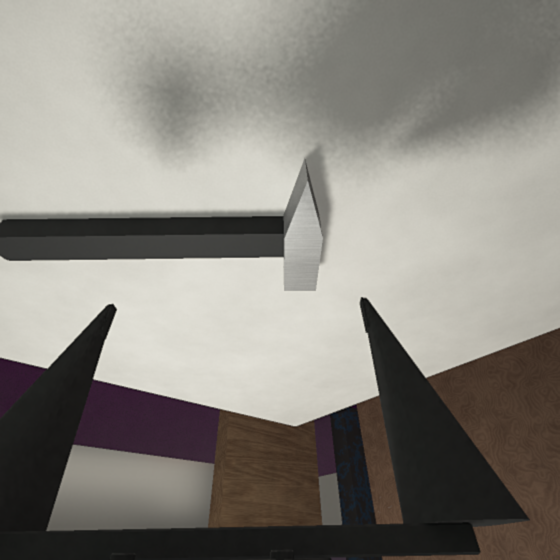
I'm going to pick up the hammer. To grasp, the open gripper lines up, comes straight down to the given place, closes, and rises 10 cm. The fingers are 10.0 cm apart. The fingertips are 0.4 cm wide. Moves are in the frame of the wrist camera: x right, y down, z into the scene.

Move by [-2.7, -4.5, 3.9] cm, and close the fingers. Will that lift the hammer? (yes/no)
no

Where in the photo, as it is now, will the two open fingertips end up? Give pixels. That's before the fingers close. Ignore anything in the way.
[101, 215] and [290, 210]

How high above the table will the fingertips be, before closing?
1.5 cm
